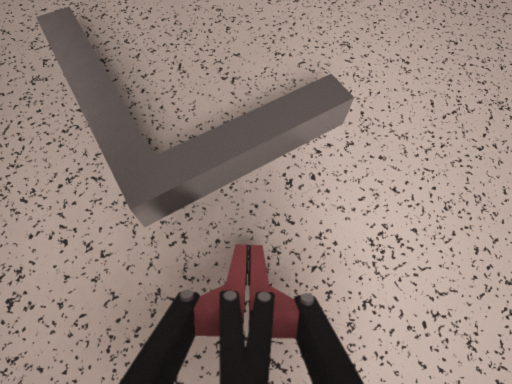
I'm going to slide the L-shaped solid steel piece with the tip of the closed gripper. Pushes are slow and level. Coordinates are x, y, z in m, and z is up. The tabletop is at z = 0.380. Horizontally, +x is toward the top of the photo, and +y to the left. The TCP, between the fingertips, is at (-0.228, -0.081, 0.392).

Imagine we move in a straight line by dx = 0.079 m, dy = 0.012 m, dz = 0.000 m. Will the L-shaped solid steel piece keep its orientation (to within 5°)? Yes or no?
No
